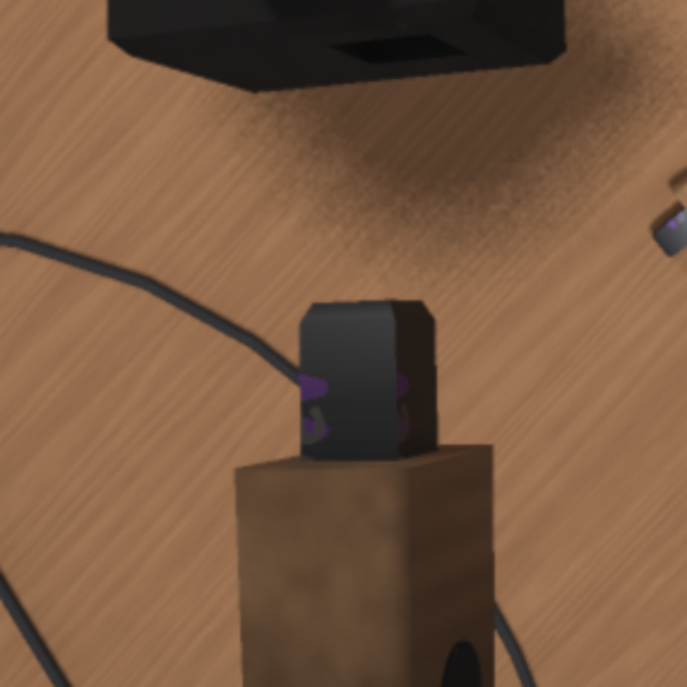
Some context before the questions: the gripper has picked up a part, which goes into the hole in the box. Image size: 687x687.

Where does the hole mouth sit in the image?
(399, 49)

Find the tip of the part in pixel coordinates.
(368, 301)

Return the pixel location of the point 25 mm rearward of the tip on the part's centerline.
(375, 659)

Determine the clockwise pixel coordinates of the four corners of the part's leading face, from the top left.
(312, 302), (389, 299), (422, 300), (349, 303)

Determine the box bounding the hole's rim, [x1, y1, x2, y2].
[325, 33, 470, 64]

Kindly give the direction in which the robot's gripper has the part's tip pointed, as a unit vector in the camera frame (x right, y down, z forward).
[-0.04, -0.99, 0.12]

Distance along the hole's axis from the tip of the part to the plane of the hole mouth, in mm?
17.4 mm

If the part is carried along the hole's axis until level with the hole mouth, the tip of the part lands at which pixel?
(362, 65)

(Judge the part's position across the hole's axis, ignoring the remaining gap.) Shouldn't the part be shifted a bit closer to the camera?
Yes

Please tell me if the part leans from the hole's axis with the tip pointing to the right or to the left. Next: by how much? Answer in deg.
0°

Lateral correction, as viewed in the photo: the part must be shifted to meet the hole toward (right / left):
Right

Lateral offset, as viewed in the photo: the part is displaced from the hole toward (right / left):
Left

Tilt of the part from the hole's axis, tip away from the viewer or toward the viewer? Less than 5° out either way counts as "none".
none

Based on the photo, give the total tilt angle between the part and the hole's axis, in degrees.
0°
